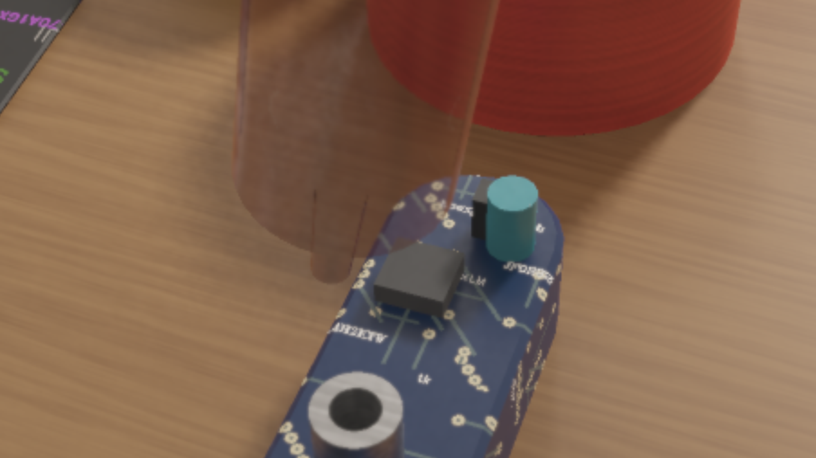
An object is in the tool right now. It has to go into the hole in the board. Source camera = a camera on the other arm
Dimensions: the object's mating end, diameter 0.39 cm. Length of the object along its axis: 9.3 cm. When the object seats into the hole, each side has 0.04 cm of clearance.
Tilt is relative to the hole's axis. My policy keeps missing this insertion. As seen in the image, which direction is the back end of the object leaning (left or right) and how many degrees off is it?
Right, 8 degrees
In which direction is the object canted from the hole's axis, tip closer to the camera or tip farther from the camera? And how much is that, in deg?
5° farther
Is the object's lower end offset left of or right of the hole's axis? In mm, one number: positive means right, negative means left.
-1.1
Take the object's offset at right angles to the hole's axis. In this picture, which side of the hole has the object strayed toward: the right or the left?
It has strayed toward the left.
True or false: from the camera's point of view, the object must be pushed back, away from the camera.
False
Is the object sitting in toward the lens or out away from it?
out
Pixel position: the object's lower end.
[330, 268]
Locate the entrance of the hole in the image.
[355, 409]
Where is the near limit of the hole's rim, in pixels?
[357, 431]
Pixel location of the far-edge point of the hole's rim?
[353, 387]
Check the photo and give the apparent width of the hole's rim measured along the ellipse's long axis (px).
55
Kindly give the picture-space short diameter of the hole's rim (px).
44
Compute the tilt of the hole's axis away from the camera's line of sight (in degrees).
37
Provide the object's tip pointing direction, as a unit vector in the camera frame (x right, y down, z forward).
[-0.11, 0.65, 0.75]
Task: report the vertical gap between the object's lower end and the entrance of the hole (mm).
17.1
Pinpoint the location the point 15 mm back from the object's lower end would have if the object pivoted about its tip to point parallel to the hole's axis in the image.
[318, 125]
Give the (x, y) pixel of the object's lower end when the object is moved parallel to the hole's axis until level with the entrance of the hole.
[341, 403]
